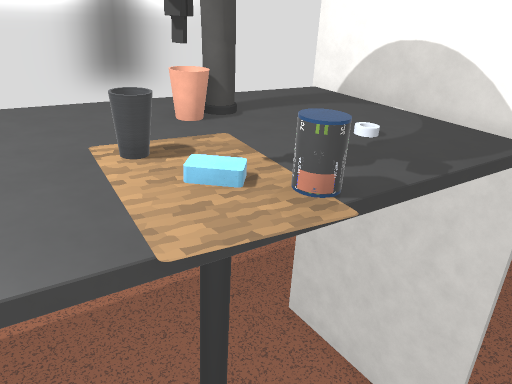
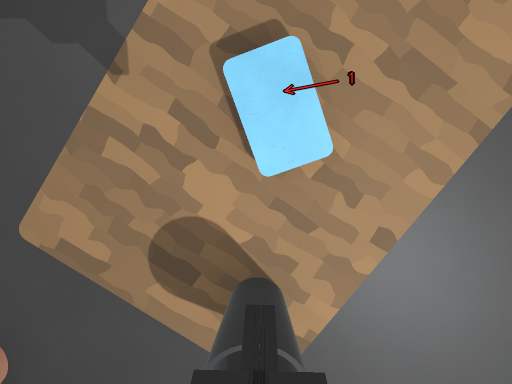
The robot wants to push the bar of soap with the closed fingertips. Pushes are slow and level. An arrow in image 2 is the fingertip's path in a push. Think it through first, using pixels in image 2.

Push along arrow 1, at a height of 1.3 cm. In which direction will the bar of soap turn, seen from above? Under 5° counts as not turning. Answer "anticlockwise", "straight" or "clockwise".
Center of mass: (278, 108)
Path: (337, 81) to (285, 91)
Looking along the push, its line passes 1.2 cm right of the center of mass.
Pushing on the right turns it counterclockwise.
Answer: anticlockwise
